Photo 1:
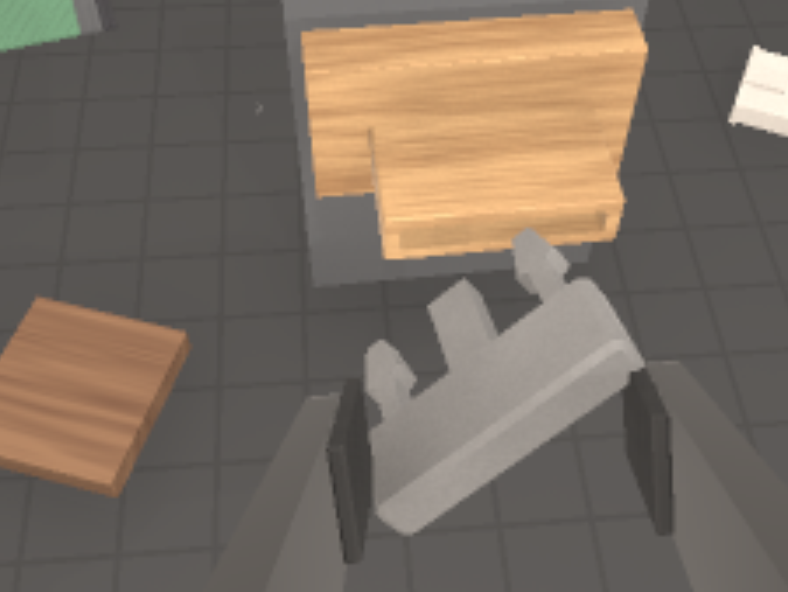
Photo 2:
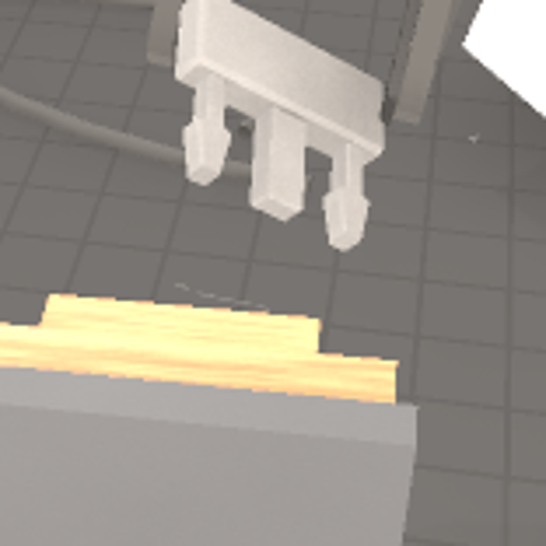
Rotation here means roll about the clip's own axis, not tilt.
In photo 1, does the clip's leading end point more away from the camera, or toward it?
Away
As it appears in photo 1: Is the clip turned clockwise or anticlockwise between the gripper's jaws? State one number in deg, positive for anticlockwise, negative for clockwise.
31
